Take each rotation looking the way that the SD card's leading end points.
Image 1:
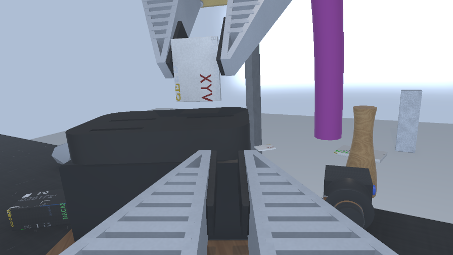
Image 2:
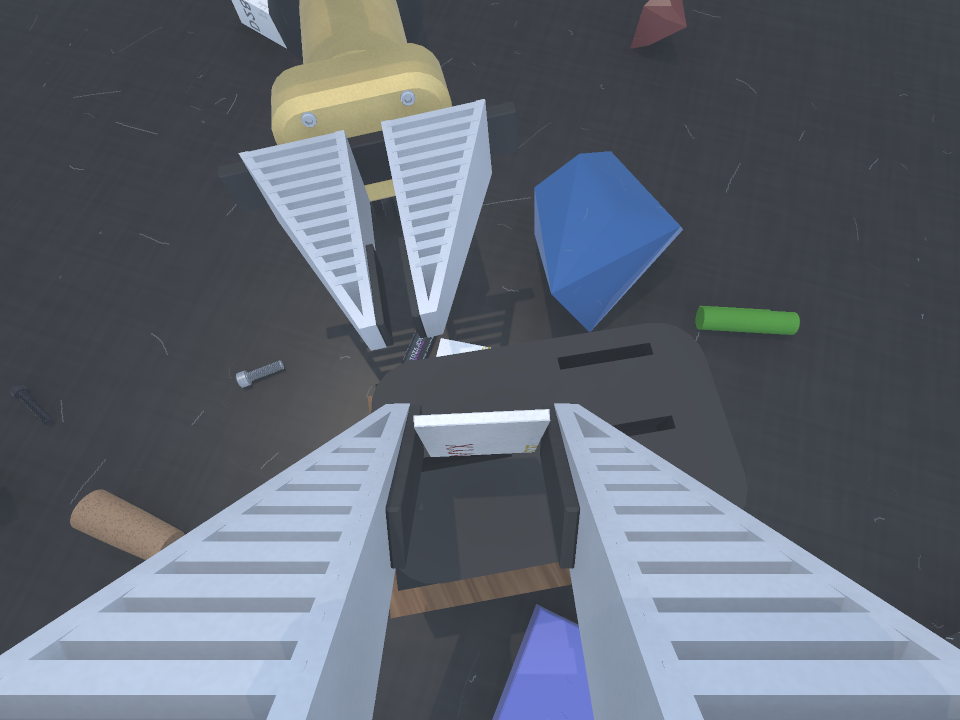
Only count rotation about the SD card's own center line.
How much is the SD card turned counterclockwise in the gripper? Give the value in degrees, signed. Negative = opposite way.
3
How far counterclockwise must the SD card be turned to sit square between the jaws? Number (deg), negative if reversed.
-3
